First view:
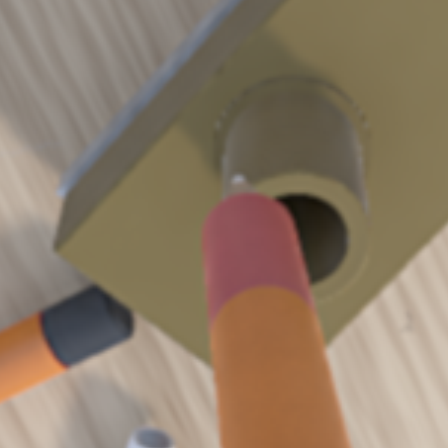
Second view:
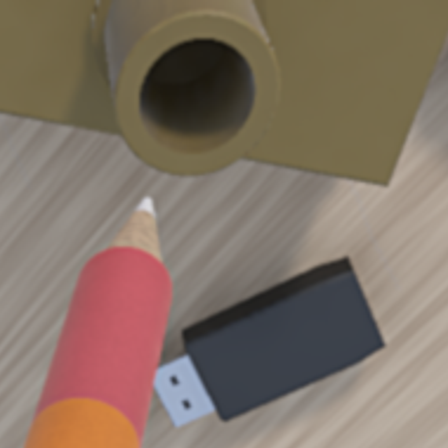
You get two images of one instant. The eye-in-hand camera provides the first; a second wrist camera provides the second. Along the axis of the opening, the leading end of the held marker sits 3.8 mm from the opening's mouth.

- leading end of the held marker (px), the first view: [238, 180]
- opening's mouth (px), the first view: [296, 240]
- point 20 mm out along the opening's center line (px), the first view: [299, 303]
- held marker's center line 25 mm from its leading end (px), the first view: [246, 230]
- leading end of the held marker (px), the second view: [147, 202]
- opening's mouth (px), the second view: [196, 97]
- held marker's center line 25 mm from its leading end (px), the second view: [126, 279]
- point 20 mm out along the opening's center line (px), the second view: [210, 148]
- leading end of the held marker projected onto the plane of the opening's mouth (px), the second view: [145, 192]
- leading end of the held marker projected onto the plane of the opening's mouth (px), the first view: [238, 169]
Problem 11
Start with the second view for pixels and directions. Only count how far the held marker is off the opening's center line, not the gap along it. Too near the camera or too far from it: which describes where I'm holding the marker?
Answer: Too far from it.
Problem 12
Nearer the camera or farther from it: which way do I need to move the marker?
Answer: Nearer the camera.
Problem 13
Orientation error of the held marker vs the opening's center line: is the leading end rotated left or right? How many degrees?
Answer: 9.5° right
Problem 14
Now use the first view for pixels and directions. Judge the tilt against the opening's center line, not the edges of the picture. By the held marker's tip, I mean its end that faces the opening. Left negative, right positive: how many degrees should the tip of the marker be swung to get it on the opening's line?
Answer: 3.3°
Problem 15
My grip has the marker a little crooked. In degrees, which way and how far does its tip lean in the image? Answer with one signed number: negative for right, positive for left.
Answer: 3.3°
